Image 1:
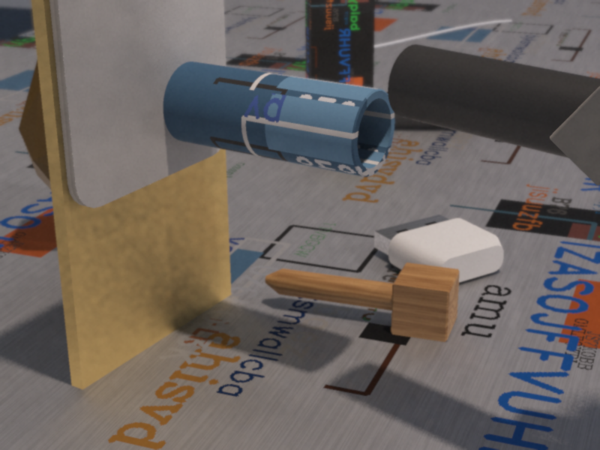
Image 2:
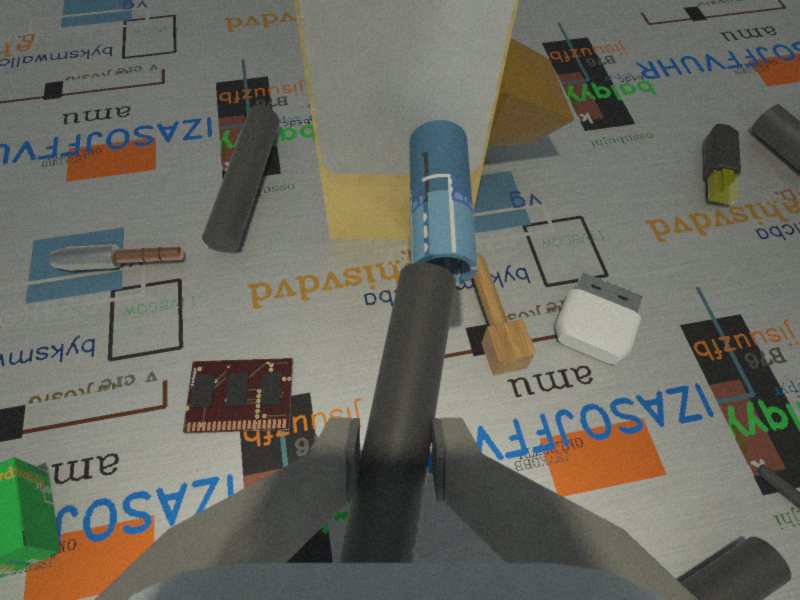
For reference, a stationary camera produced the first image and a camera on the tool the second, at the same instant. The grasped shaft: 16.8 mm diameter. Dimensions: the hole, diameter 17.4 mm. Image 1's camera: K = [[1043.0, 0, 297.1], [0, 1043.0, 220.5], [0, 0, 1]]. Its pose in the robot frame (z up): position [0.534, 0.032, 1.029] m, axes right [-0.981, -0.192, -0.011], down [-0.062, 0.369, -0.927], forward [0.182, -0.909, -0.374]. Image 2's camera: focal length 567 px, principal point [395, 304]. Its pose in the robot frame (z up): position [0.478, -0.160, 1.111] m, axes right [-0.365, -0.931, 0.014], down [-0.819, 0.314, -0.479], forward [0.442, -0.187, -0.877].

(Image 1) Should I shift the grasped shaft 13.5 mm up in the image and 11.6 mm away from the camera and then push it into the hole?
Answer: No. That move goes the wrong way. Tilt the grasped shaft's rear end 4 deg up in the image and 10 deg away from the camera, pivoting on its tip. Move the grasped shaft 13.5 mm down in the image and 11.6 mm away from the camera. Then guide it straight in.
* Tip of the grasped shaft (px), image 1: [410, 81]
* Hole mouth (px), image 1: [374, 133]
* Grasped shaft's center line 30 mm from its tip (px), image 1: [524, 105]
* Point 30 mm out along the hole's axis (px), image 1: [489, 153]
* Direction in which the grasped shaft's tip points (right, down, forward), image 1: [-0.73, -0.26, 0.63]
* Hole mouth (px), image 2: [444, 271]
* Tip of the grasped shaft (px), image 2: [427, 278]
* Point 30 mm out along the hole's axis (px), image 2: [448, 354]
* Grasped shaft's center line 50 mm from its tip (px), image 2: [397, 445]
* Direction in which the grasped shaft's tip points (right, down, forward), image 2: [0.18, -0.87, 0.46]
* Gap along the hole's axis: 12.8 mm
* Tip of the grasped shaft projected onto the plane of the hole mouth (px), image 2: [426, 242]
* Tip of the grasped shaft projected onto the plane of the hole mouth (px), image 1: [361, 74]
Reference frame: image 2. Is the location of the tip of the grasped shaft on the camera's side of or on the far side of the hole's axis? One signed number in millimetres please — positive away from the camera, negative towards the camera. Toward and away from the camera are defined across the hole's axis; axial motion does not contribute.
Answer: -17.0
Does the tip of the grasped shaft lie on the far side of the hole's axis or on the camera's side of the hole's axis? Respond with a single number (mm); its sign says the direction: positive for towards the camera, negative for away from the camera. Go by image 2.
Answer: 17.0
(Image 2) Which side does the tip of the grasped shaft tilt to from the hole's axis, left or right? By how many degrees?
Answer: Right, 10 deg
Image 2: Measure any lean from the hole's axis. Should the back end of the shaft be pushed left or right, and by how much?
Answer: Right, 10°
